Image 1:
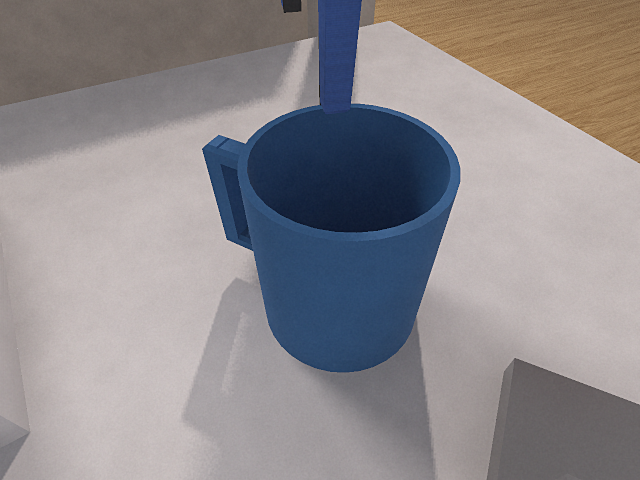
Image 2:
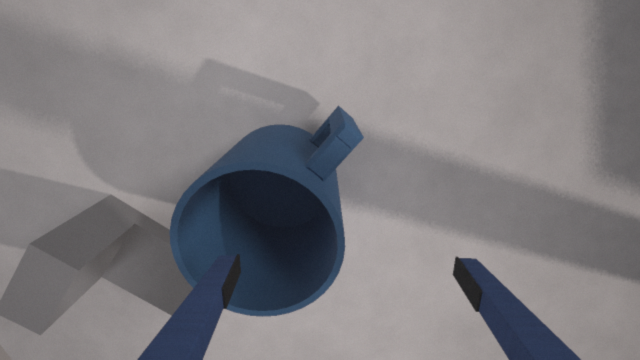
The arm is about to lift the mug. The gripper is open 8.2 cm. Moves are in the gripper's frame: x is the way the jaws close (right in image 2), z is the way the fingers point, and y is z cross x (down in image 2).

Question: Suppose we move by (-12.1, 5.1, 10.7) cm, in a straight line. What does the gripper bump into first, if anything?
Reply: The mug

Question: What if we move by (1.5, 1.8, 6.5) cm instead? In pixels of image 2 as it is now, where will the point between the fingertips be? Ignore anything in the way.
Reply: (363, 227)

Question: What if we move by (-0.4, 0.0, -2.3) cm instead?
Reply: (340, 304)

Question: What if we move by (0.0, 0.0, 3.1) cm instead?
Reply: (342, 226)

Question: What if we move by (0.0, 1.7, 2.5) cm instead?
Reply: (342, 264)

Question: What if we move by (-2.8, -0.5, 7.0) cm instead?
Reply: (290, 188)

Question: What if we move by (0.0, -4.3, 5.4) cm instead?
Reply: (342, 126)

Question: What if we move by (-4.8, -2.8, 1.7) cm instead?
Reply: (227, 179)

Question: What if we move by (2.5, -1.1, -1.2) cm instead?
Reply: (423, 256)
